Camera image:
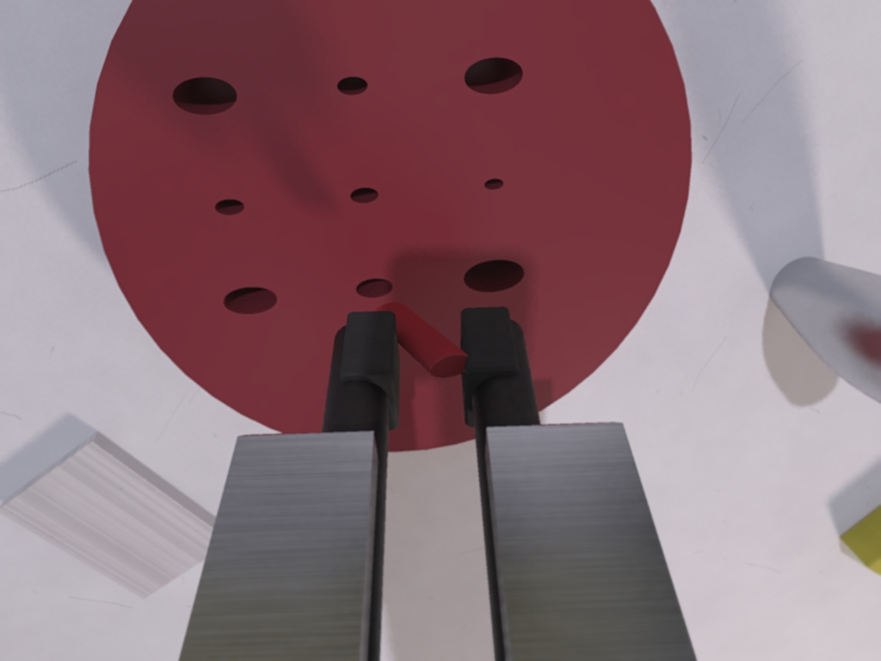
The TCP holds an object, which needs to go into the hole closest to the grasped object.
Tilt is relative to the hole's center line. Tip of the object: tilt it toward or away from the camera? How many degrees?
Toward, 7°

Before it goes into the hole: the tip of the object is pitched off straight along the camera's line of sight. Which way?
Away from the lens

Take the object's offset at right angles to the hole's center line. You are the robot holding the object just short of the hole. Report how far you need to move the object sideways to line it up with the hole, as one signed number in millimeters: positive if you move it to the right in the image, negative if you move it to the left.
-3.0 mm

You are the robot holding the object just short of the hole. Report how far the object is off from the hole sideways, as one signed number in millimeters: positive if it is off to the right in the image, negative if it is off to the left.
+3.0 mm

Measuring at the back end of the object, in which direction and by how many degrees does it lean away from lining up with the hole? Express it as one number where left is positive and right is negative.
-17°

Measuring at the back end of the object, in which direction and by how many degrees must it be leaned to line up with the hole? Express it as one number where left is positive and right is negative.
+17°
